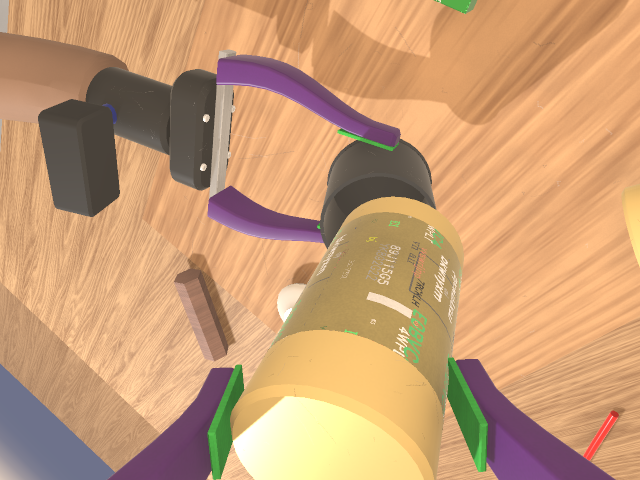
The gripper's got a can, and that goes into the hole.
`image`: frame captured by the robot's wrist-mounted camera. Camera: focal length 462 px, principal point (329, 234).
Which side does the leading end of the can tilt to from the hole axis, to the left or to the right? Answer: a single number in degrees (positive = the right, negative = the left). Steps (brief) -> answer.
Leading end at (399, 251)
50 mm back along its center line: (374, 321)
If it were straight, that would be at (403, 323)
The difference has a component of 28.5 px to the left
At about 2.68 px/mm, that's 28.5 / 2.68 = 10.6 mm
Its back end leans asin(10.6 / 50) = 12° that way, so its leading end points to the right
Answer: 12
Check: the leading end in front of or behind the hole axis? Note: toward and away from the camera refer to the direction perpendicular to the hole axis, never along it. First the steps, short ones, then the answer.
Leading end at (399, 251), hole at (378, 227)
Gap along the axis ≈ 35.2 mm
Pushed straight in, it lands at (396, 216)
Its miss has a component of 10.8 px toward the viewer
Scale that way ≈ 1.63 px/mm
Offset = 10.8 / 1.63 = 6.6 mm
Answer: In front
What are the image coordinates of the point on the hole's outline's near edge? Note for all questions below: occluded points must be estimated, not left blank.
(376, 176)
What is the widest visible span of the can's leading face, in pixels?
119
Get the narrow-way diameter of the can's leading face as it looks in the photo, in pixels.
97
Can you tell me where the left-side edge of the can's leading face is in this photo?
(342, 246)
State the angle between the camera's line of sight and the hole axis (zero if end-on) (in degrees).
30
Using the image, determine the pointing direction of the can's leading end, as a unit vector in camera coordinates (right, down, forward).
[0.30, -0.50, 0.81]
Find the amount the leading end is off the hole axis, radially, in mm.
11.9
